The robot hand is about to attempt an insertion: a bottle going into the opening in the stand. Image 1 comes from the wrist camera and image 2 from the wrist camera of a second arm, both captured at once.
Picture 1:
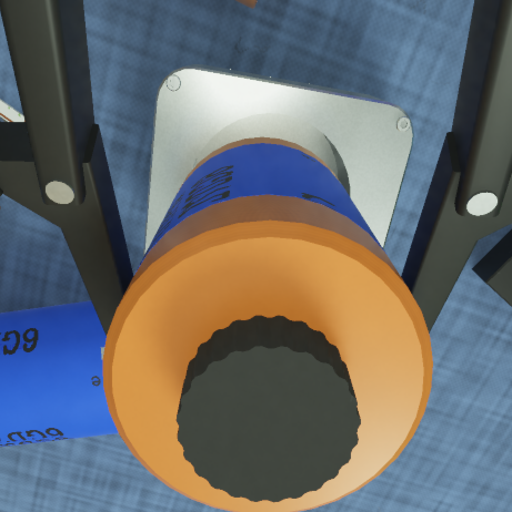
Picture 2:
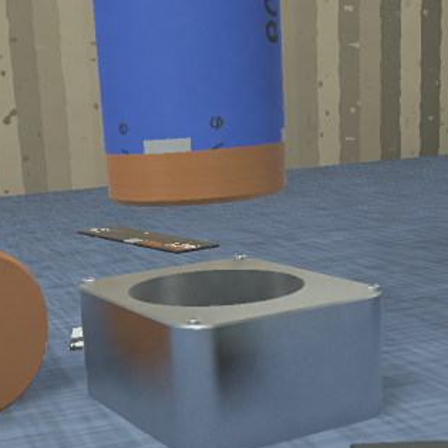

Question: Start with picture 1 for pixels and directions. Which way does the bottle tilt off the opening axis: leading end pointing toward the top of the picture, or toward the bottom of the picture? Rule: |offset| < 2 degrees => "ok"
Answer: ok
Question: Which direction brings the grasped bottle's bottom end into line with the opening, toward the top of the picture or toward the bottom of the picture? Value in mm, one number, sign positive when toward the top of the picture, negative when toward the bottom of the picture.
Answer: +3.1
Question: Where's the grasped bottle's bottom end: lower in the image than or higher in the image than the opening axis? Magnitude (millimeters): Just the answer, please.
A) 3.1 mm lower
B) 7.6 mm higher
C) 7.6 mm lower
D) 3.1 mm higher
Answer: A
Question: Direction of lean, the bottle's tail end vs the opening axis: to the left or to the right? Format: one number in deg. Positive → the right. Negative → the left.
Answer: -0.7
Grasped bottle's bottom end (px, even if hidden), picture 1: (260, 235)
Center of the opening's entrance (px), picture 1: (268, 204)
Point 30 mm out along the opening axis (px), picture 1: (271, 225)
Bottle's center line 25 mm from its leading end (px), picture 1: (261, 258)
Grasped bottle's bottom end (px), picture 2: (197, 195)
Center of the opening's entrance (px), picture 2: (215, 286)
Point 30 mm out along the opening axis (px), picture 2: (211, 194)
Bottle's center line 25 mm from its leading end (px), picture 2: (192, 116)
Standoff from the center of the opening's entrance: 29.8 mm
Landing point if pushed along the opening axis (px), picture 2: (201, 286)
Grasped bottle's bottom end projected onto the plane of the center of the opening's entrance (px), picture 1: (258, 213)
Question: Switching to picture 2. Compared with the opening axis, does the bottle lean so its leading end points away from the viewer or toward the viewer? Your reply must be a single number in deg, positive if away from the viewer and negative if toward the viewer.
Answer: -0.4
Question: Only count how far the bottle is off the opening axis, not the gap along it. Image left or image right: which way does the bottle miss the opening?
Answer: Image left
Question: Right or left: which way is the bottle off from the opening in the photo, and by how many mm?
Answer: Left, 4.5 mm
